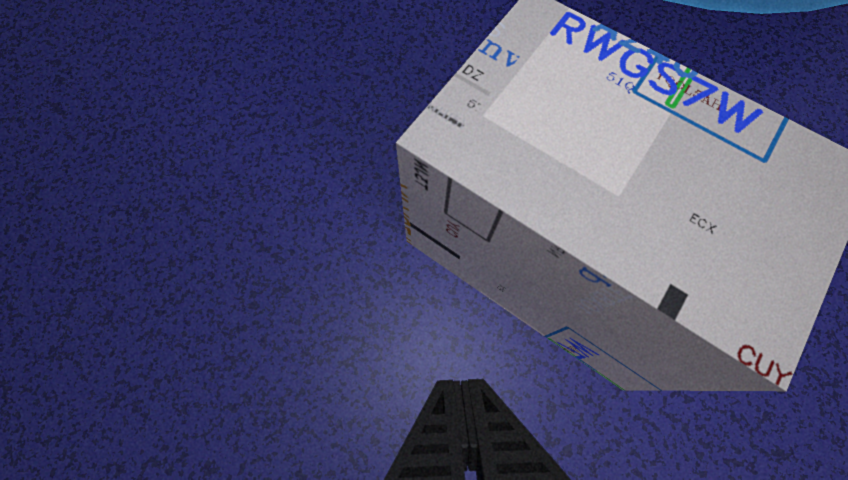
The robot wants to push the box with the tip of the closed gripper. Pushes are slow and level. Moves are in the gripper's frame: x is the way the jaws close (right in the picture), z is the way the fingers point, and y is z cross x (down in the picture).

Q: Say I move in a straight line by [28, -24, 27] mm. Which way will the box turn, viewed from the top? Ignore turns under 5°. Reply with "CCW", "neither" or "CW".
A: neither

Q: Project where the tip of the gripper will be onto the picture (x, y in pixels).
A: [545, 260]

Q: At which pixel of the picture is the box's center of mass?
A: [581, 212]

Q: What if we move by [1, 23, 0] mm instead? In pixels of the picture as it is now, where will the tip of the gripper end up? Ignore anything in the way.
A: [461, 446]
